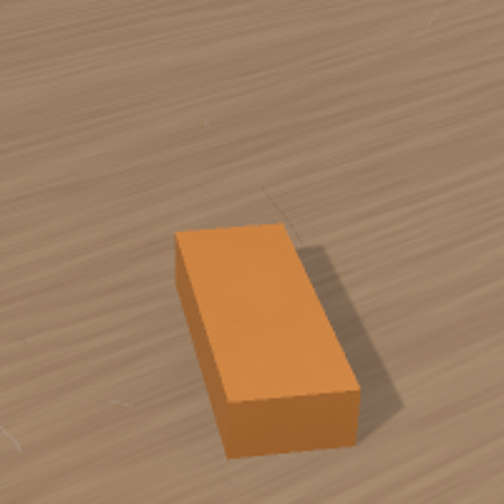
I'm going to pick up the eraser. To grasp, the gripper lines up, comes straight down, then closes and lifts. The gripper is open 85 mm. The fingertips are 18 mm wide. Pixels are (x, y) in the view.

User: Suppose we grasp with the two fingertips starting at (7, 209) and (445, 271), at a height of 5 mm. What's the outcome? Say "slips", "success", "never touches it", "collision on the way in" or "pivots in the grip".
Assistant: slips
